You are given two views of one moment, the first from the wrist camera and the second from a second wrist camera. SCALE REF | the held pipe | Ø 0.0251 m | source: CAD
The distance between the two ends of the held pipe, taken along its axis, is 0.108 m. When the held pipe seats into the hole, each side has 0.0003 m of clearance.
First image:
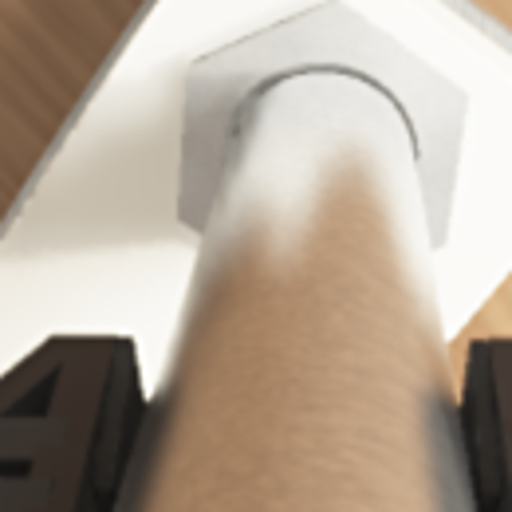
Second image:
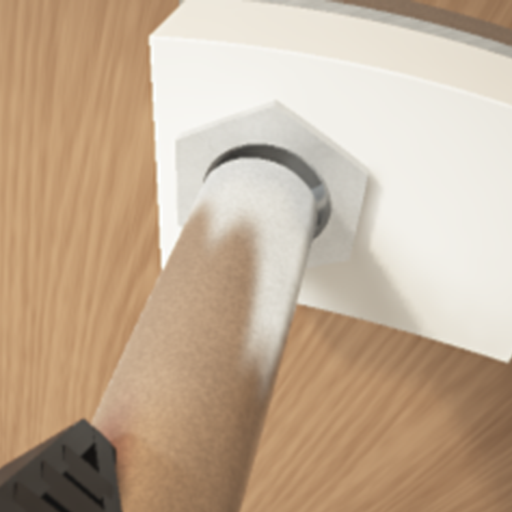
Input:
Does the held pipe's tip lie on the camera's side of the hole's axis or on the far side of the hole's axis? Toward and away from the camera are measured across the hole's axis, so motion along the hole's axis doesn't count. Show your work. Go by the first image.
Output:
The first image: tip at (322, 159), hole at (320, 157)
The second image: tip at (258, 208), hole at (266, 199)
Let g be the gap along the axis, d the offset away from the first image's camera, and s the offset to the right in the first image
s ≈ 0.4 mm
In the first image it looks 0.2 mm out along the axis: 0.29 g + 0.96 d = 0.2
In the second image it looks 2.4 mm out along the axis: 0.57 g - 0.57 d - 0.59 s = 2.4
Solving: g = 3.7 mm, d = -0.9 mm
So: camera's side

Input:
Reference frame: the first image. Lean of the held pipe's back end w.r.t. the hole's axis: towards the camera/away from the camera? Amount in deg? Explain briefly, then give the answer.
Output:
Tip at (322, 159)
50 mm back along its center line: (312, 301)
If it were straight, that would be at (314, 303)
The difference has a component of 1.9 px towards the camera
At about 9.12 px/mm, that's 1.9 / 9.12 = 0.2 mm
Its back end leans asin(0.2 / 50) = 0° that way
So: 0°
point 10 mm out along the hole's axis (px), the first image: (318, 179)
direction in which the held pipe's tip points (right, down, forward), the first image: [0.03, -0.47, 0.88]
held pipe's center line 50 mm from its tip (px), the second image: (195, 382)
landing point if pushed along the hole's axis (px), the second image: (261, 199)
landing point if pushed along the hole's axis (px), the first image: (323, 152)
